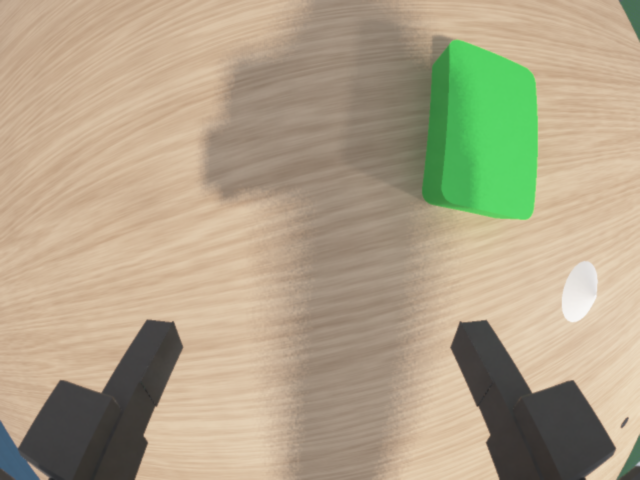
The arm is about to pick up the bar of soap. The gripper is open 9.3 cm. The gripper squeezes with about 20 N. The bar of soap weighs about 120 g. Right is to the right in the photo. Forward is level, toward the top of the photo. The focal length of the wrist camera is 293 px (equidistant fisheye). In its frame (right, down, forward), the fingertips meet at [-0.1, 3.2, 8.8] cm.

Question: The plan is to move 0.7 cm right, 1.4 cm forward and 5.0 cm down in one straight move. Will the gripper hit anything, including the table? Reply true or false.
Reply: false

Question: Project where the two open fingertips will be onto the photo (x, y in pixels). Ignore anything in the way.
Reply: [234, 268] and [425, 268]

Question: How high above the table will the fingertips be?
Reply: 2.2 cm

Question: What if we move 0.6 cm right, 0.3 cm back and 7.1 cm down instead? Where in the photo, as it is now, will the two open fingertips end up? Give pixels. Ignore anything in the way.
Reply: [243, 290] and [408, 290]

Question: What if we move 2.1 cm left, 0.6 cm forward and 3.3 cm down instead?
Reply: [167, 291] and [376, 296]
